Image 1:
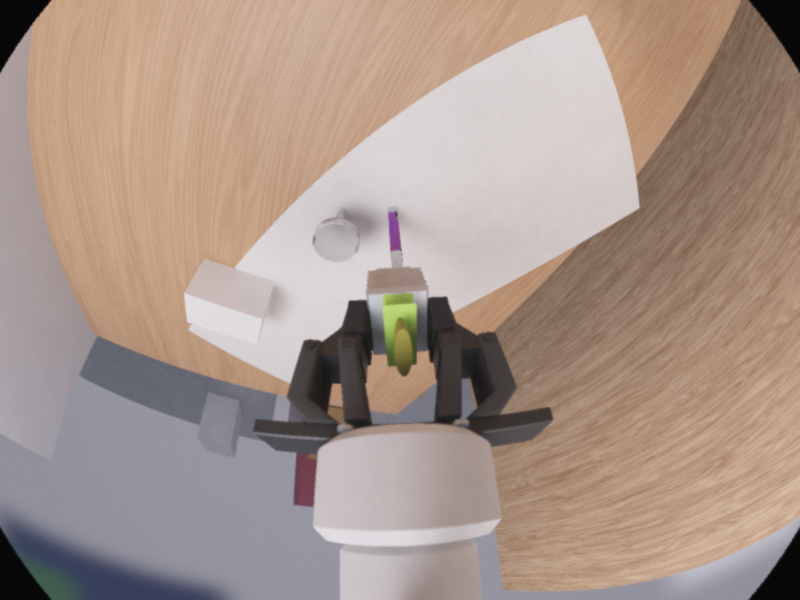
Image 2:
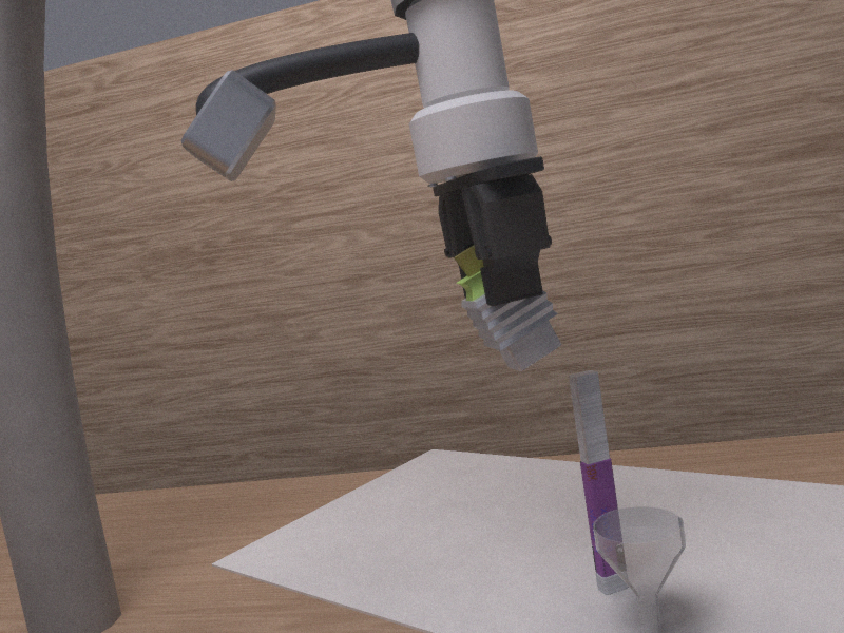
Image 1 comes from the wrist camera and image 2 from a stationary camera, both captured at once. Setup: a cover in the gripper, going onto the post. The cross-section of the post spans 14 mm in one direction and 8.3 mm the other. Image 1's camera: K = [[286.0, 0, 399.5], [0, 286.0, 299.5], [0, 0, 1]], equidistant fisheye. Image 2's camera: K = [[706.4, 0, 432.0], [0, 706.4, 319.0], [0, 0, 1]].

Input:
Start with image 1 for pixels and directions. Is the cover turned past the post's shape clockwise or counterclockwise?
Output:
clockwise
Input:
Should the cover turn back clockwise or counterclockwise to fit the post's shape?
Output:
counterclockwise
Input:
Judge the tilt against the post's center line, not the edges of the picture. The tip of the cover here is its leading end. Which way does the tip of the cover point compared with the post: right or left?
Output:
Left
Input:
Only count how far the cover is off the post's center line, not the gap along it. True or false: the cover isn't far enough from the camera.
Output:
True
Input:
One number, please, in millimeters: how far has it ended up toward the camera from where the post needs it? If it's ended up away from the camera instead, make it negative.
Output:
+27.1 mm
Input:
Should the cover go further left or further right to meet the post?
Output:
right
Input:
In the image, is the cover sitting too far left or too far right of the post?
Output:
Left
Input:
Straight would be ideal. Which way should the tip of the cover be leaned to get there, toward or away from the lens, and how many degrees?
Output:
Toward the lens, 21°
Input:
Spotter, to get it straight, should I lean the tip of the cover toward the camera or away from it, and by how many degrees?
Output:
Toward the camera, 21°
